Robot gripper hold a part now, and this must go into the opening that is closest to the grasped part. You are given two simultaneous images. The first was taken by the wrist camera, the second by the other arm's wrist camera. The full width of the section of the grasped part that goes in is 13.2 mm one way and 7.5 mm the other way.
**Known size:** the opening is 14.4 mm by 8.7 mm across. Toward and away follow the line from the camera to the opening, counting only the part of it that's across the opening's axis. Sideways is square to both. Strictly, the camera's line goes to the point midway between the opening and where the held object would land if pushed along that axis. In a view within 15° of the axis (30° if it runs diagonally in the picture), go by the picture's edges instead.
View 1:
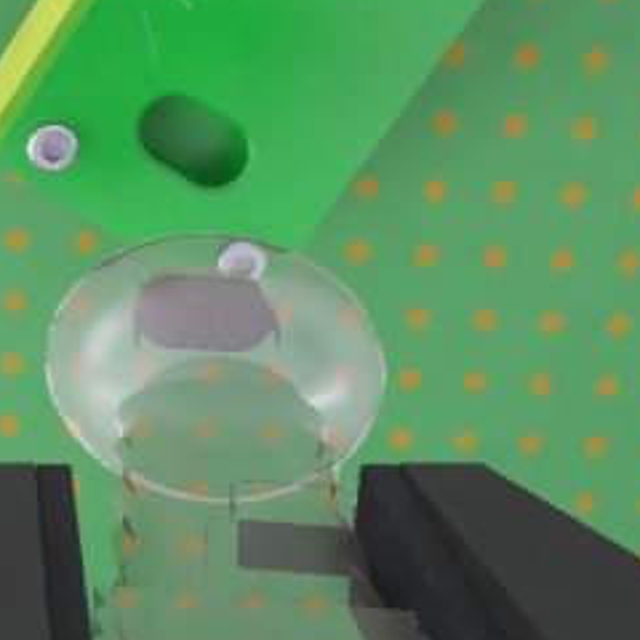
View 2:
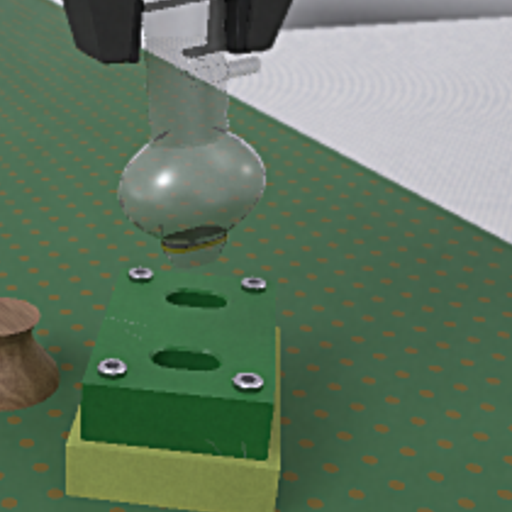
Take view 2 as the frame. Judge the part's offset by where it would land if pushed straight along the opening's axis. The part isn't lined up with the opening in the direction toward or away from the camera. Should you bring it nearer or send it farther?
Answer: Farther
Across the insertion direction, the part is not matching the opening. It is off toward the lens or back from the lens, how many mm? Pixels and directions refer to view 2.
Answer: Toward the lens, 9 mm.
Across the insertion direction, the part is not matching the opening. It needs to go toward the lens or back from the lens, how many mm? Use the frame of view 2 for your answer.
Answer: Back from the lens, 9 mm.
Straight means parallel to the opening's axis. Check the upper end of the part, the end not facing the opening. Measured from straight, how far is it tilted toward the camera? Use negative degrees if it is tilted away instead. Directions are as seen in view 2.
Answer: 3°
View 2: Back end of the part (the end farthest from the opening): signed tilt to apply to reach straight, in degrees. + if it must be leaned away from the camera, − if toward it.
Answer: 3°
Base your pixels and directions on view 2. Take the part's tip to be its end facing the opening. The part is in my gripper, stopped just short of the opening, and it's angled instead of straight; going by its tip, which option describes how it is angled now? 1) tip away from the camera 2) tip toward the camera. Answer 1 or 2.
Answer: 1
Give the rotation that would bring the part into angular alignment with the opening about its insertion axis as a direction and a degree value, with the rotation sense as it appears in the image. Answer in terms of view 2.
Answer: clockwise 32 deg
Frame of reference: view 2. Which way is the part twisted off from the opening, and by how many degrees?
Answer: Counterclockwise, 32°
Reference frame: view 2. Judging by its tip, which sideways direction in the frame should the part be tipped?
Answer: Left
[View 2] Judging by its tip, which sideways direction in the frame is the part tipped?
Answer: Right
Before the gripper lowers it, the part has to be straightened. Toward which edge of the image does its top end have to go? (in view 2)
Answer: Right
